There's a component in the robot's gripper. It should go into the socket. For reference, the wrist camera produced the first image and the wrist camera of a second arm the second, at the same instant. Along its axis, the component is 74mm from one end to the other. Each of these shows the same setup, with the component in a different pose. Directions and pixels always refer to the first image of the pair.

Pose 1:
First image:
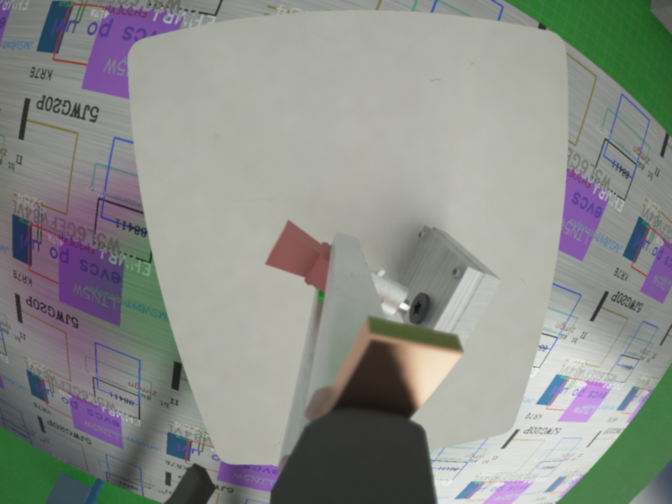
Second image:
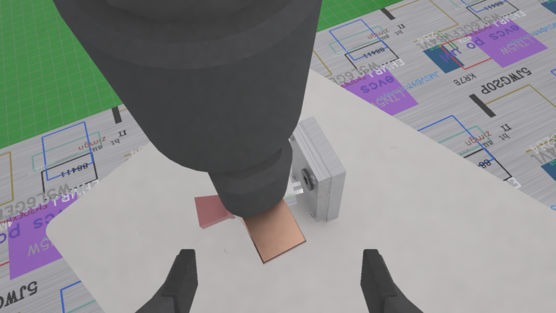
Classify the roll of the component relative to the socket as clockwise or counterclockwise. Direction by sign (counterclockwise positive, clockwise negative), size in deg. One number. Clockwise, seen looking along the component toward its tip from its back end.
-12
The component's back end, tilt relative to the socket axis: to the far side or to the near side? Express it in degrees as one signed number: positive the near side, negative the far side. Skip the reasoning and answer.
3
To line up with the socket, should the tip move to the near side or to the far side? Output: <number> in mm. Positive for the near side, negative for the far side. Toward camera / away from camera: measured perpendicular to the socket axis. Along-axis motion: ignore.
2.5
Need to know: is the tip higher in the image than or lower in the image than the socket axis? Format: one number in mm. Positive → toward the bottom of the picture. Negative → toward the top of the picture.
2.2
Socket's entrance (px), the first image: [417, 307]
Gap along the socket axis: 4.7 mm

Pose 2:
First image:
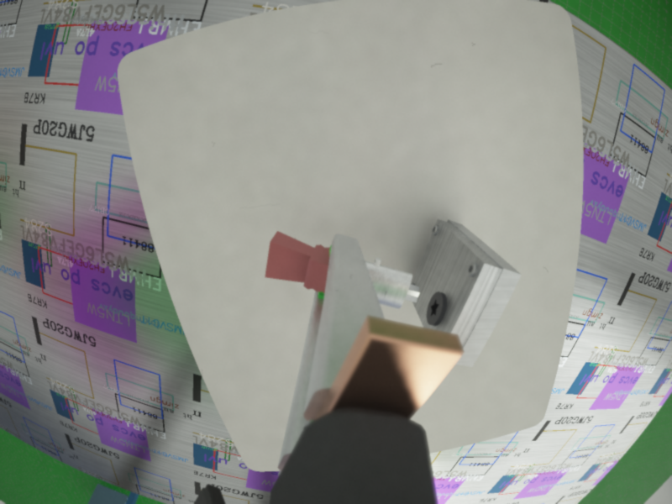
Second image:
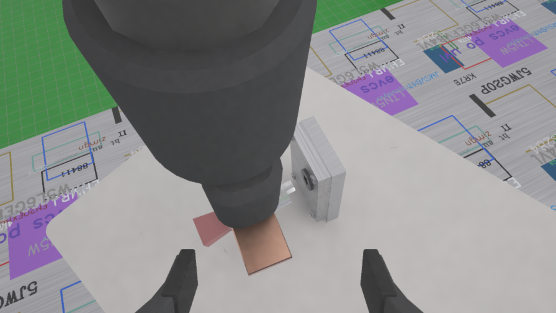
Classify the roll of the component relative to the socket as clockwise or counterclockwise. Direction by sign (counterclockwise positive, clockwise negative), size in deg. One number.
-11
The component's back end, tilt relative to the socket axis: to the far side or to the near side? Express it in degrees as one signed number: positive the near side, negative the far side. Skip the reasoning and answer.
-8
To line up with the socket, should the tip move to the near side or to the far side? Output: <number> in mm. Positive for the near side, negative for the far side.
3.3
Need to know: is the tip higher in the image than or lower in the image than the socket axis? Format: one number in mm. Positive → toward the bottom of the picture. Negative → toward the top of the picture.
-3.9
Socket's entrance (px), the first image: [434, 308]
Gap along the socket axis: 9.1 mm

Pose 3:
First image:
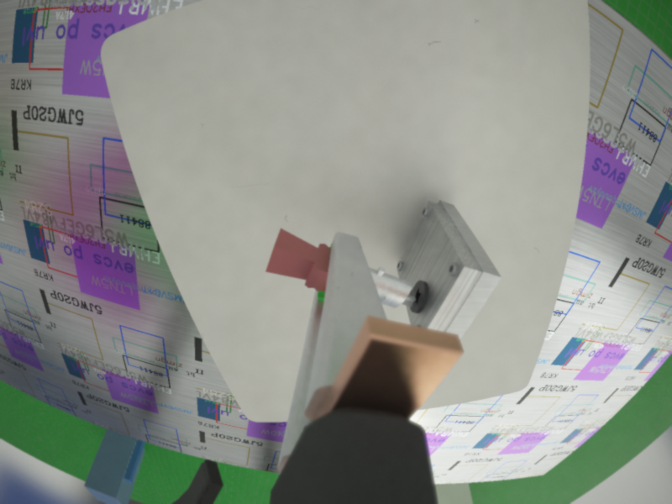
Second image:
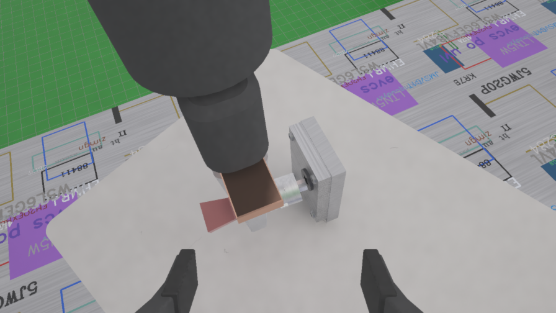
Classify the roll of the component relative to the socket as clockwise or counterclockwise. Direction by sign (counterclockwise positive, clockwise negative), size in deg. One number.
-19
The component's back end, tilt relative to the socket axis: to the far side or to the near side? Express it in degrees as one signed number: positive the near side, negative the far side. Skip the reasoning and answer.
0
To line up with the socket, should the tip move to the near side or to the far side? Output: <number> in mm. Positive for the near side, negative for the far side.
1.5
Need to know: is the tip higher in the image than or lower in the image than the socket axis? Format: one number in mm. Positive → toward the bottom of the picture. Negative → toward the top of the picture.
2.0
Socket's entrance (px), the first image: [416, 296]
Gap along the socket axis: 1.1 mm

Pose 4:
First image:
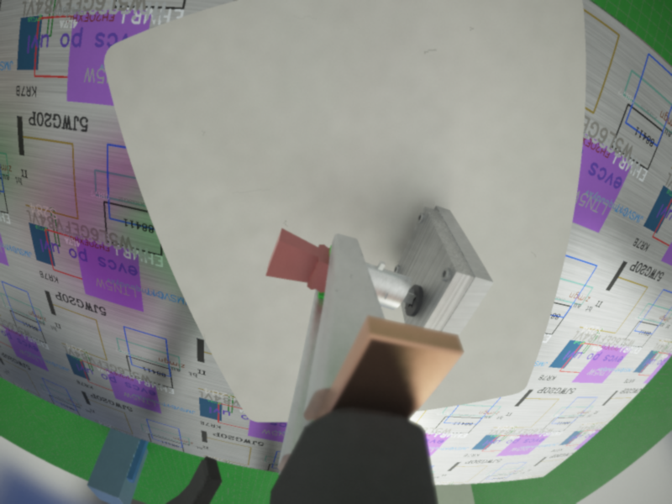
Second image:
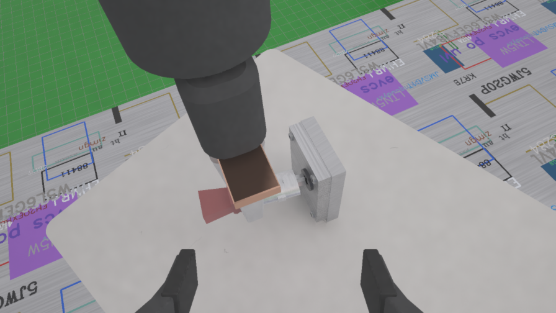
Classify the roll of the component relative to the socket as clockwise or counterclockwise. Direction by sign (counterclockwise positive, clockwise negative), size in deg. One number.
0
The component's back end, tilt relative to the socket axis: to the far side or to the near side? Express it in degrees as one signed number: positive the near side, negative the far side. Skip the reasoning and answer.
5
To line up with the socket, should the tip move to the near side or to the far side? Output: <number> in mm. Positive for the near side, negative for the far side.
-0.4
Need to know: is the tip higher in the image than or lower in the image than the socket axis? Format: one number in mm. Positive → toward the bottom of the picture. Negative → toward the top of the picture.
-1.2
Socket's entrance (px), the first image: [411, 300]
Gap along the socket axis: 0.6 mm

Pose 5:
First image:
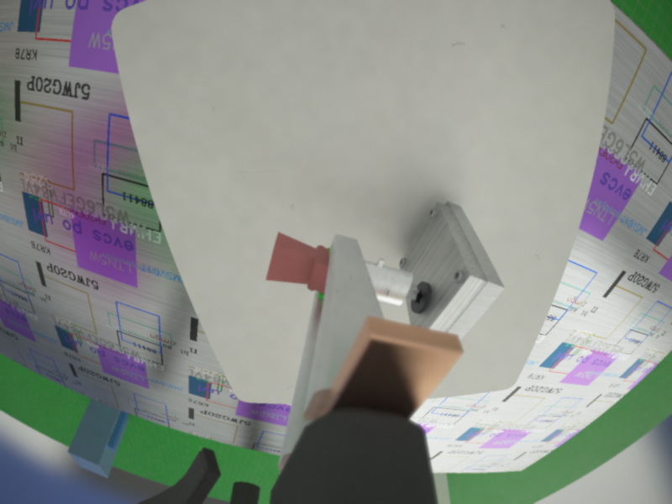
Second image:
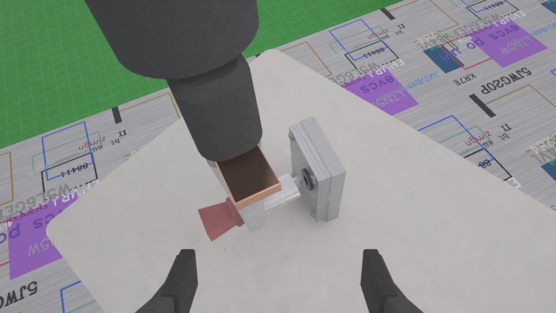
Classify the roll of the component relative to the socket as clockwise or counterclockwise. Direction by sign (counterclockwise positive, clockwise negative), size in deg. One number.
4
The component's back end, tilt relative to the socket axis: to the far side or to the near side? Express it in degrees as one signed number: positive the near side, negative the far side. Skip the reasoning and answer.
-2
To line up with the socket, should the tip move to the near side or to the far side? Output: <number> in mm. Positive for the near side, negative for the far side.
-0.2
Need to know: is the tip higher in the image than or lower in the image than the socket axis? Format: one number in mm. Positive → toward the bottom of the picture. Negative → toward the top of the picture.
-1.4
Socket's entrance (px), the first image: [418, 297]
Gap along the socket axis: 2.7 mm

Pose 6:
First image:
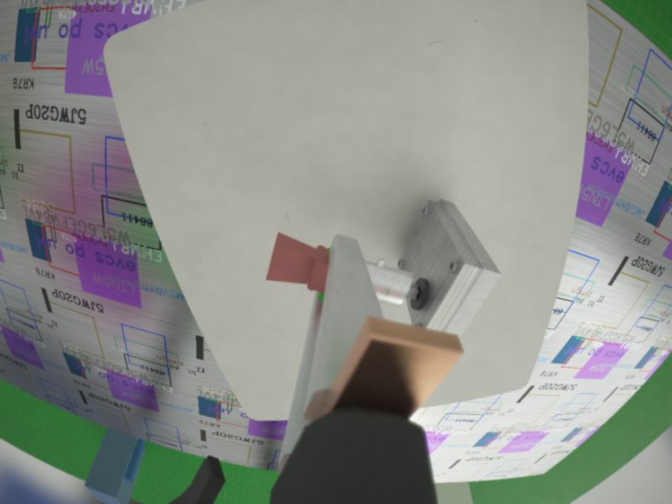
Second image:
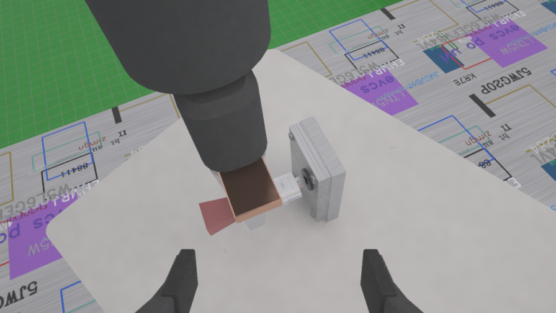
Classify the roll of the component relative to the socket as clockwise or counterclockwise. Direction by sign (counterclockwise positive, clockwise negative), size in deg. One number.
0
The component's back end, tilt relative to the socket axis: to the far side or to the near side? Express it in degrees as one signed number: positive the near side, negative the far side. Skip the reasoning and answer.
0
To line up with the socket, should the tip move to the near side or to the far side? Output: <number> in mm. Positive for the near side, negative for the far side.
0.0
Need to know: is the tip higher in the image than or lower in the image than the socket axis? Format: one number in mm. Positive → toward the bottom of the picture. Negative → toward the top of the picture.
0.0
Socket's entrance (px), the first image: [417, 293]
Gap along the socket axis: 1.2 mm
